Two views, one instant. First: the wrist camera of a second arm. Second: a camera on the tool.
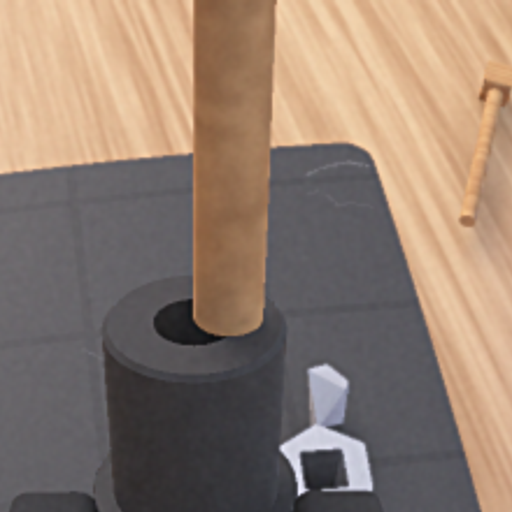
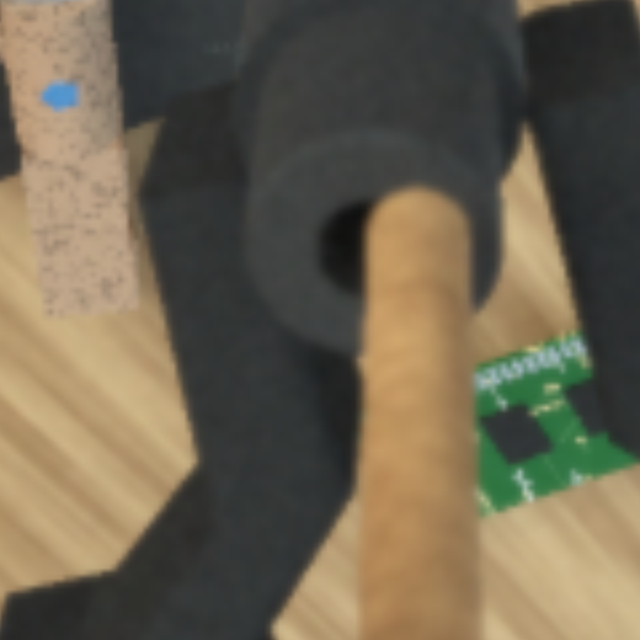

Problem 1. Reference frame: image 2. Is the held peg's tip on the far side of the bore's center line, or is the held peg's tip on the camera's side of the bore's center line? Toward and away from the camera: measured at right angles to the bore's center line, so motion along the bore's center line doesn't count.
camera's side

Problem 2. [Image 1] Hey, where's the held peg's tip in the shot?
(228, 315)

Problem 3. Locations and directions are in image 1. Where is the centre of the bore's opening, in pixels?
(194, 321)

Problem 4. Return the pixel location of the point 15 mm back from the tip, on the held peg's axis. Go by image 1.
(232, 115)

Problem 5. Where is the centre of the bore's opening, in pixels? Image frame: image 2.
(373, 250)

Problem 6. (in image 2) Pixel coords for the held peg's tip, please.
(418, 233)

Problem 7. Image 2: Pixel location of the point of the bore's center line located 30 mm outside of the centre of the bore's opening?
(361, 623)

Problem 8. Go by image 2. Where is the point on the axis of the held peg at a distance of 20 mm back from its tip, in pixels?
(419, 462)

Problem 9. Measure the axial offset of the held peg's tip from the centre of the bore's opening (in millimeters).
0.2

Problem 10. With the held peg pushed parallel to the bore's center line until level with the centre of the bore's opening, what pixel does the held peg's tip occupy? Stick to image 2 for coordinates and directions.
(418, 231)

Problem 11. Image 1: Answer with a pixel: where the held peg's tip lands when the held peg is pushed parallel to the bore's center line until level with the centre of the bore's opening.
(228, 317)

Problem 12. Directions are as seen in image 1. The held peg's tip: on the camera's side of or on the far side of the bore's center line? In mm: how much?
0.5 mm to the far side

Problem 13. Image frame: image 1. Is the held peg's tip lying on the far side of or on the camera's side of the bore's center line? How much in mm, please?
0.5 mm to the far side
